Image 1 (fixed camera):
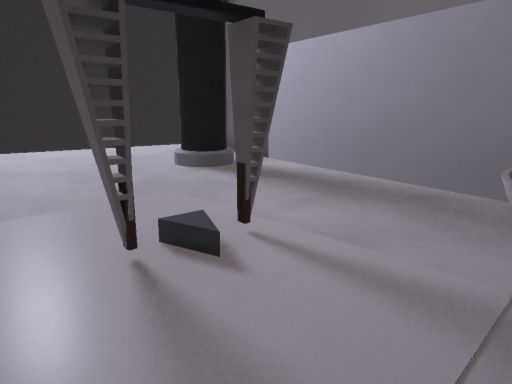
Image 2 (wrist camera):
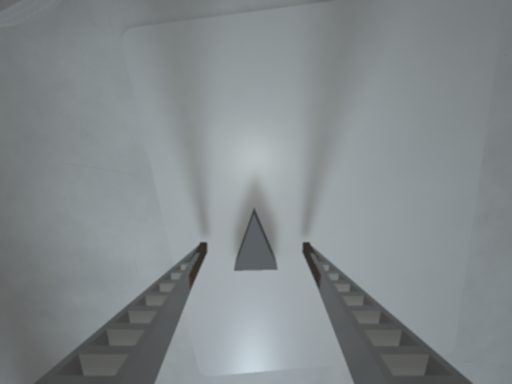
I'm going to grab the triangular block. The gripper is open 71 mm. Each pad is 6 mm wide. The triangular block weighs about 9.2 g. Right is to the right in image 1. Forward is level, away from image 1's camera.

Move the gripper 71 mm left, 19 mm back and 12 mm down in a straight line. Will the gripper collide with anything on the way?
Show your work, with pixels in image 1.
Path of the gripper's tip: [192, 233] to [63, 263]
Height above the table: 6 mm to -6 mm
After 24 mm, a finger hits the triangular block at [202, 210].
Answer: Yes.
